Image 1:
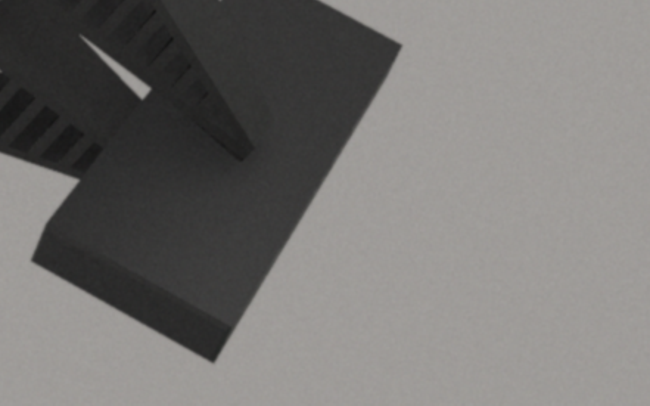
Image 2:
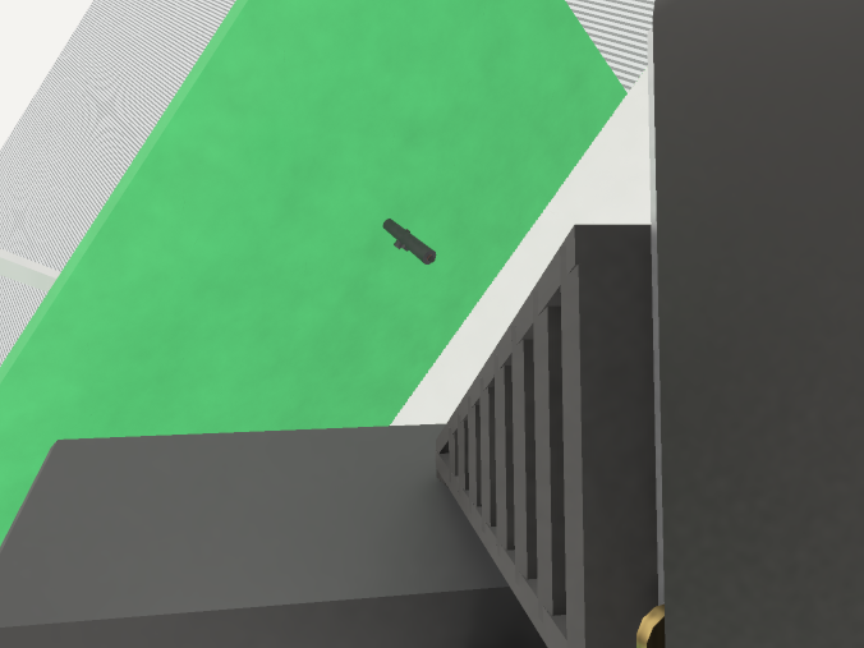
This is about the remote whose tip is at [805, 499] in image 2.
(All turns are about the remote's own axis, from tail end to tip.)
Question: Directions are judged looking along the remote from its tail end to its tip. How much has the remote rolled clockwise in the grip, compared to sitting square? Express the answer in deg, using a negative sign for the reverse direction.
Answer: 16
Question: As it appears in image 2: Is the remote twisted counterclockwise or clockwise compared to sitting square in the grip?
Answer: clockwise
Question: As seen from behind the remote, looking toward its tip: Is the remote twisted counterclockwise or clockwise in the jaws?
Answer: clockwise
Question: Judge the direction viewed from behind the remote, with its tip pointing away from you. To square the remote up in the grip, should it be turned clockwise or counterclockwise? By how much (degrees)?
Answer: 16 deg counterclockwise
